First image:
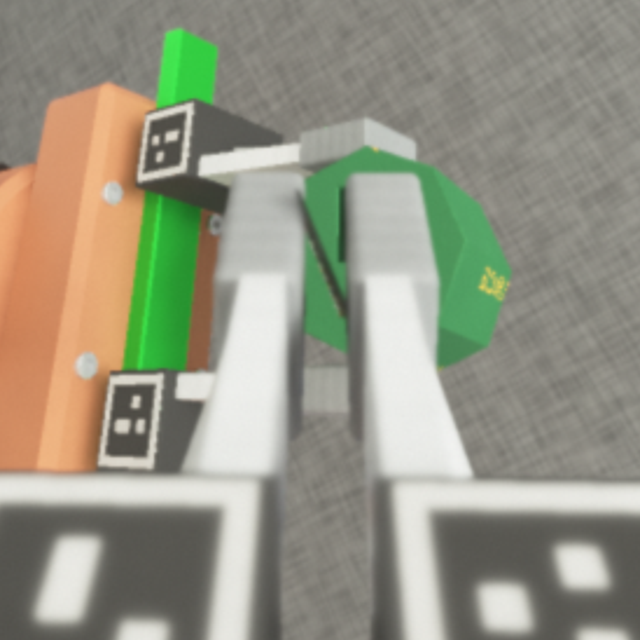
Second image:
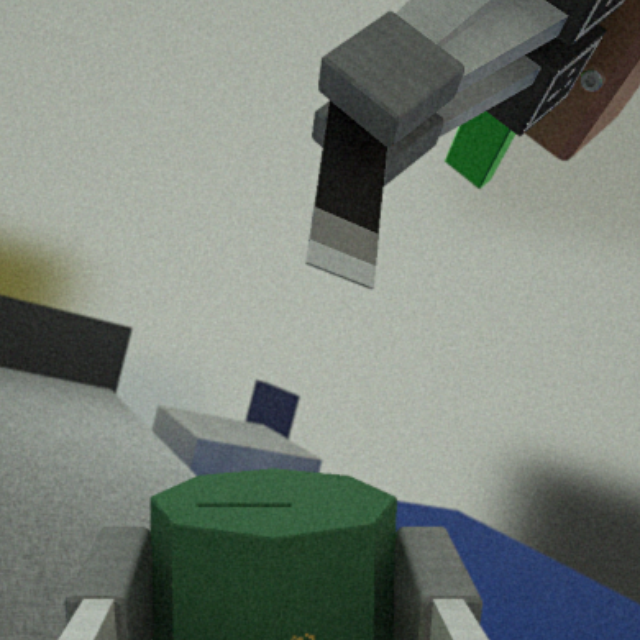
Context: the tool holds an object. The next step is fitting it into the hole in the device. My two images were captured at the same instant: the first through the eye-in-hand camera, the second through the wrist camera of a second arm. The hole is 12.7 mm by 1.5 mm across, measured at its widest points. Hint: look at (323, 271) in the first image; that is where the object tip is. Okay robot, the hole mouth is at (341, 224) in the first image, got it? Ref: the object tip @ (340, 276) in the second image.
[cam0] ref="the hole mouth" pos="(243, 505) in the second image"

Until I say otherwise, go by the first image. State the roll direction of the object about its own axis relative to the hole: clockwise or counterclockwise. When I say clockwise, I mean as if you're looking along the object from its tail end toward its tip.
Counterclockwise

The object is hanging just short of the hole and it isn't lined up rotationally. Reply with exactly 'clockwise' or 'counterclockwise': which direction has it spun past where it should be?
counterclockwise

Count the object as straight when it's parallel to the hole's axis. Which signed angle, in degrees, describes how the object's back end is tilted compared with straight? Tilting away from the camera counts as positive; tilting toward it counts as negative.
-27°

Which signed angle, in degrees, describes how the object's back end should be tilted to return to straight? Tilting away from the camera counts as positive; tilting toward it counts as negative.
+27°

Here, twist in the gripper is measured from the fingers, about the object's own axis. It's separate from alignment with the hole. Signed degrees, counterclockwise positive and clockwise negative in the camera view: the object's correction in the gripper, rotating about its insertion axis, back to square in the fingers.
-24°

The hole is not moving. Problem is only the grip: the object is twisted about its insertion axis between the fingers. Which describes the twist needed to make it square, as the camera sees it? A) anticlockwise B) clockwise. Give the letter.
B

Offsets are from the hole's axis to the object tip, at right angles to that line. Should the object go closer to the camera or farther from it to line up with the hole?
Farther

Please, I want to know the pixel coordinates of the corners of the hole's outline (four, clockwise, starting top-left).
(338, 188), (345, 187), (344, 262), (336, 262)

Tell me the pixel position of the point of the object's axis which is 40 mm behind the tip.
(323, 252)

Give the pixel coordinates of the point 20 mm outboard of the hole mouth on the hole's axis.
(286, 194)

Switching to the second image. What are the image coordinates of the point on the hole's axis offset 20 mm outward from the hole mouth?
(243, 358)

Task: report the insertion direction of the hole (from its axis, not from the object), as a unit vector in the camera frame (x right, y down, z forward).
[0.00, 1.00, 0.08]

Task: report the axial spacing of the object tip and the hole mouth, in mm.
32 mm

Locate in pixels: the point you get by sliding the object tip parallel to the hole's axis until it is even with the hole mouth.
(338, 481)

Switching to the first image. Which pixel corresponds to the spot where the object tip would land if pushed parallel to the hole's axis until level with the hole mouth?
(412, 310)

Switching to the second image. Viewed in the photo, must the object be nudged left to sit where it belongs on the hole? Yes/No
Yes

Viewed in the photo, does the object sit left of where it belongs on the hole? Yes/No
No

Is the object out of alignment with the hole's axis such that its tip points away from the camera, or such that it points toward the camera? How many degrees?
Toward, 27 deg

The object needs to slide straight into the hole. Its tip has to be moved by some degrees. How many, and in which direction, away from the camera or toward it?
27 degrees, away from the camera.
